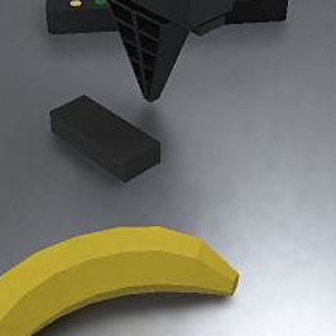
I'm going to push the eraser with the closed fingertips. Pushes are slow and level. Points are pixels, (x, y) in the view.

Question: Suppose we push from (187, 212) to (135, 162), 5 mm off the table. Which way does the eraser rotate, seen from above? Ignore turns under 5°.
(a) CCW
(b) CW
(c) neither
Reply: c
